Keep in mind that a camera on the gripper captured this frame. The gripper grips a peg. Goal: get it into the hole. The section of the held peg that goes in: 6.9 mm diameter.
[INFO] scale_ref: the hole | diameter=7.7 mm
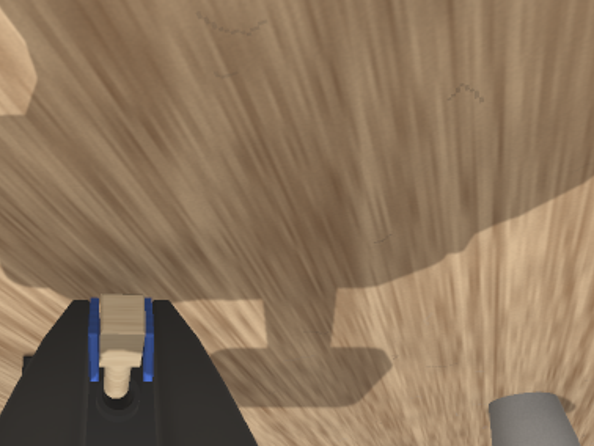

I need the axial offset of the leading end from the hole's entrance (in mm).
5.1 mm
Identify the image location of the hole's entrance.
[118, 394]
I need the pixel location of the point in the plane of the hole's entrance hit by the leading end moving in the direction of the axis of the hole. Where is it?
[115, 392]
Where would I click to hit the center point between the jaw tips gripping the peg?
[121, 319]
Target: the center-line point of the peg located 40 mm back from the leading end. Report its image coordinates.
[121, 328]
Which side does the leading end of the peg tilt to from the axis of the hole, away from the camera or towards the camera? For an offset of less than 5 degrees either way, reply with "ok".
ok
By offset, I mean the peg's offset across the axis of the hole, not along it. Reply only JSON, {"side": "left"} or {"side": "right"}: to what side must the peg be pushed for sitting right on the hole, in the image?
{"side": "right"}
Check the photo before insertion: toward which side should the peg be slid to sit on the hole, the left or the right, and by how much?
The right, 0.8 mm
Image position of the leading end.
[115, 386]
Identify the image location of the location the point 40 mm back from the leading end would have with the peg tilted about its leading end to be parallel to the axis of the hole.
[120, 331]
